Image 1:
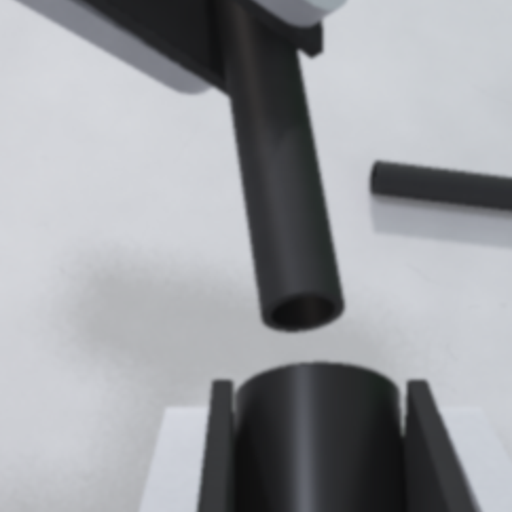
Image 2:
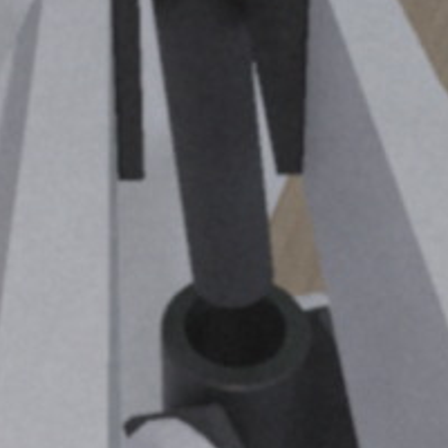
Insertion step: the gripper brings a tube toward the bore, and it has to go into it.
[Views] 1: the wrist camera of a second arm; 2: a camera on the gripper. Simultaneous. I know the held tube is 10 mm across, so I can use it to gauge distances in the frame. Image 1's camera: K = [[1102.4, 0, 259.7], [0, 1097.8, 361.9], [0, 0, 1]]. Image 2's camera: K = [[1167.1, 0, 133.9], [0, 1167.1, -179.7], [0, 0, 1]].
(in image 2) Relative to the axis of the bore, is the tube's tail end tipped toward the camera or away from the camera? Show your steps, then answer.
If it were straight, the tube would be seen about 46° from end-on
It's seen about 42° from end-on
Its tail end leans 46 - 42 = 4° toward the camera, so its tip points away from the camera
Final answer: toward
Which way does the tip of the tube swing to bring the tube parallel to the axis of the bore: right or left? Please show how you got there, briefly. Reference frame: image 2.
Tip at [232, 273]
30 mm back along its center line: [208, 78]
If it were straight, that would be at [234, 63]
The difference has a component of 25.7 px left
At about 9.12 px/mm, that's 25.7 / 9.12 = 2.8 mm
Its tail end leans asin(2.8 / 30) = 5° that way, so its tip points right
Final answer: left
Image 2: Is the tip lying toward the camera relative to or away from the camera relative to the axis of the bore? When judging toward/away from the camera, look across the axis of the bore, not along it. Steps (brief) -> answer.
Image 2: tip at [232, 273], bore at [234, 326]
Image 1: tip at [303, 312], bore at [317, 394]
Let g be the gap along the axis, d the offset away from image 2's camera, and s the offset to the right in image 2
s ≈ -0.3 mm
In image 2 it looks 5.9 mm out along the axis: 0.7 g + 0.72 d = 5.9
In image 1 it looks 9.7 mm out along the axis: 0.92 g - 0.27 d + 0.28 s = 9.7
Solving: g = 10.1 mm, d = -1.7 mm
Final answer: toward
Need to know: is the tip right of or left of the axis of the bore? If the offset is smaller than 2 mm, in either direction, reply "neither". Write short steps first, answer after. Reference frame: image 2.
Tip at [232, 273], bore at [234, 326]
Gap along the axis ≈ 10.1 mm
Pushed straight in, it lands at [232, 336]
Its miss has a component of 2.7 px left
Scale that way ≈ 8.06 px/mm
Offset = 2.7 / 8.06 = 0.3 mm
Final answer: neither
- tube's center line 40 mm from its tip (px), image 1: [259, 49]
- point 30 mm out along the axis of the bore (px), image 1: [312, 175]
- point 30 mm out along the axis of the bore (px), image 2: [236, 129]
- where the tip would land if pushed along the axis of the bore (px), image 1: [304, 391]
